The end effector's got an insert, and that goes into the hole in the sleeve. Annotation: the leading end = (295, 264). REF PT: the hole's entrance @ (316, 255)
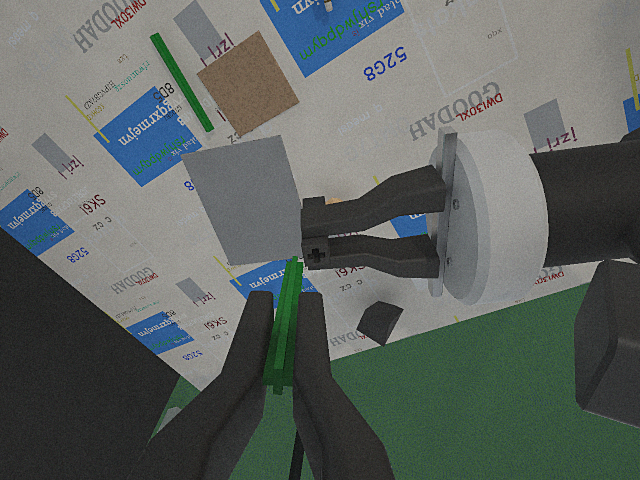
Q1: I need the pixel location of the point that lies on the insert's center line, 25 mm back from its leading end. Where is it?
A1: (291, 287)

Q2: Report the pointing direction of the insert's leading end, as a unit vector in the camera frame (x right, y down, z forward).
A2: [-0.01, -0.30, 0.95]

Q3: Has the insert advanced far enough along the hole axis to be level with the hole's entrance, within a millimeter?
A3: no

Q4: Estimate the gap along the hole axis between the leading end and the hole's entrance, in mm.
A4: 10

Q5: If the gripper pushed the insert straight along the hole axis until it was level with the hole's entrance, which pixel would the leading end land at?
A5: (295, 251)

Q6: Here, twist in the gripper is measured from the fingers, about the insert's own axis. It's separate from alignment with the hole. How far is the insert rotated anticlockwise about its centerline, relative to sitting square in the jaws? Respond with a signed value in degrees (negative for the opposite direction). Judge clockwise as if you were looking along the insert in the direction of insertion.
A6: -1

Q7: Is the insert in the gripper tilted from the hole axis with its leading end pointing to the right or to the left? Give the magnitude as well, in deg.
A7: 1 degree right

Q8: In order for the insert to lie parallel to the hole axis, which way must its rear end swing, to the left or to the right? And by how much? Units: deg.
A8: 1 degree right

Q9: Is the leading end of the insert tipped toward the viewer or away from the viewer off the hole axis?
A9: away

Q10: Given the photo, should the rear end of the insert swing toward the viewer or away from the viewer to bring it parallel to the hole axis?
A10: away

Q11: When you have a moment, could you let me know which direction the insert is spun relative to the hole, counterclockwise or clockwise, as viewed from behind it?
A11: Clockwise

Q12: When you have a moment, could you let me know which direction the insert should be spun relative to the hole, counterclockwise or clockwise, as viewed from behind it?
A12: Counterclockwise

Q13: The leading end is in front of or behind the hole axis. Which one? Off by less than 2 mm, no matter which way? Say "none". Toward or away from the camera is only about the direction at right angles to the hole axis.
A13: in front

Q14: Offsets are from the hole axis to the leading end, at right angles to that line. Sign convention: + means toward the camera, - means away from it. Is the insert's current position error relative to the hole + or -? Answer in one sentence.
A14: The error is +.
